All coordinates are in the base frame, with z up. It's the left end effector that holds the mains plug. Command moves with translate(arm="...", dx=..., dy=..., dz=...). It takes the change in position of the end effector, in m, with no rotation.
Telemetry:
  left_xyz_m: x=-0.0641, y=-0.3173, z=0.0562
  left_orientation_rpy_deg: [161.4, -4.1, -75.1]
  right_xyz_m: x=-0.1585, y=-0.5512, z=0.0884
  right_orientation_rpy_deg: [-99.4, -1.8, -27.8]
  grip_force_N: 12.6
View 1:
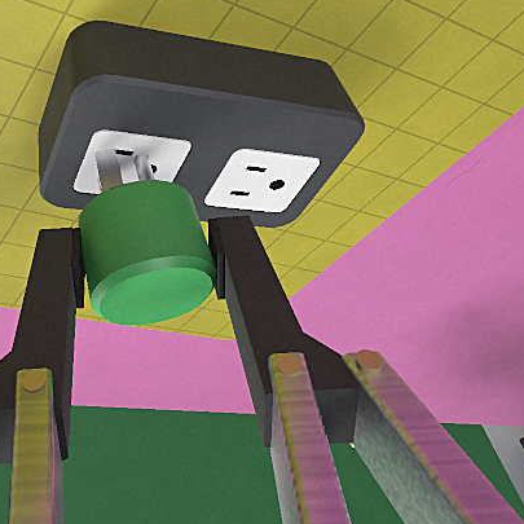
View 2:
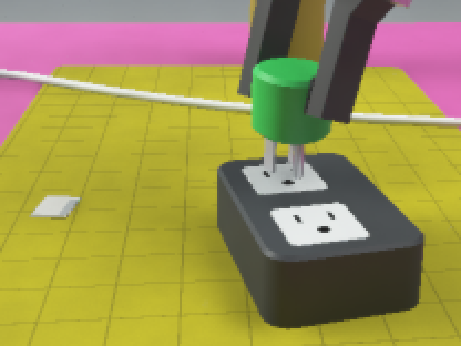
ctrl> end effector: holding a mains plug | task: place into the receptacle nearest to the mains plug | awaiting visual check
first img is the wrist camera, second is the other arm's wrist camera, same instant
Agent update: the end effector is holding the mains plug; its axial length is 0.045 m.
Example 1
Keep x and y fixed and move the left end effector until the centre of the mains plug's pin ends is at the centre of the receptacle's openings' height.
translate(arm="left", dx=0.0000, dy=0.0000, dz=-0.0007)

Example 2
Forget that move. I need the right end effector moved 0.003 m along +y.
translate(arm="right", dx=0.0000, dy=0.0030, dz=0.0000)
